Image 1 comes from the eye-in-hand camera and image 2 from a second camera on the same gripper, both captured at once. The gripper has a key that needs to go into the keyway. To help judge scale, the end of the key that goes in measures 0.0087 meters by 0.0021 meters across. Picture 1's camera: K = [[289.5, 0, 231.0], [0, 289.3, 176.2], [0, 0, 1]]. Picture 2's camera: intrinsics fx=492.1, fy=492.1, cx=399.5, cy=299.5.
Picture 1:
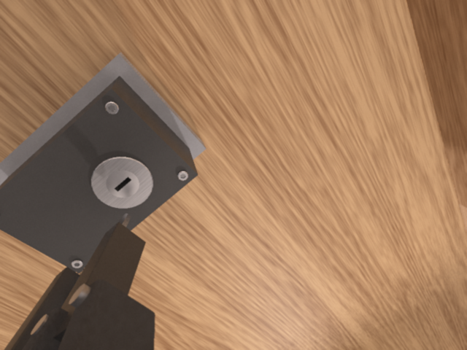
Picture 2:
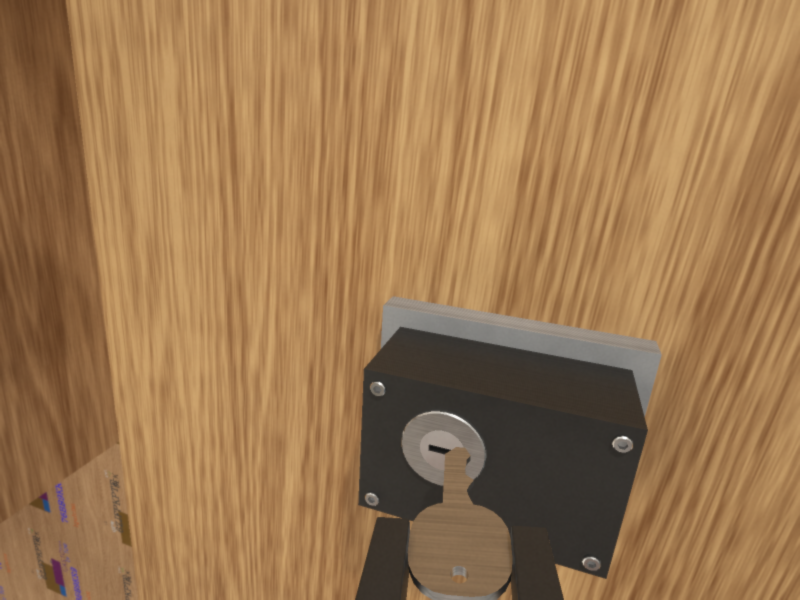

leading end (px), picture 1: [125, 216]
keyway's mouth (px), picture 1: [122, 184]
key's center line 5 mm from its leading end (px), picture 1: [122, 222]
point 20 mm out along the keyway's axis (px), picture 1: [119, 206]
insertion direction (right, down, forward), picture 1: [-0.24, -0.44, 0.86]
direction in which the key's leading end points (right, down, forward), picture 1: [0.00, -0.47, 0.88]
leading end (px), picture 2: [460, 449]
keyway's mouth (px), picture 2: [442, 450]
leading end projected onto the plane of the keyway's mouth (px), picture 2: [466, 431]
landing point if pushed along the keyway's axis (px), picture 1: [127, 204]
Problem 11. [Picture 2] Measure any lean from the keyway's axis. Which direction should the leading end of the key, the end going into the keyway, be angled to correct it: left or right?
right
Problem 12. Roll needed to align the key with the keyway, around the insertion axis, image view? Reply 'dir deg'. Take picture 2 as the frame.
cw 5
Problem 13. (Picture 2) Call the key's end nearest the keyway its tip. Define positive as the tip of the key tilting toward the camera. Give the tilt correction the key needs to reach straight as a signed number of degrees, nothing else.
-5
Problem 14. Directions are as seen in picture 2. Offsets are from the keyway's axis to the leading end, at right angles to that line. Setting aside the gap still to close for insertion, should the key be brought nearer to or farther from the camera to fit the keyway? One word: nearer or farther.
farther
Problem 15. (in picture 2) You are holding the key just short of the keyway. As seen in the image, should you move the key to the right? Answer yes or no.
No
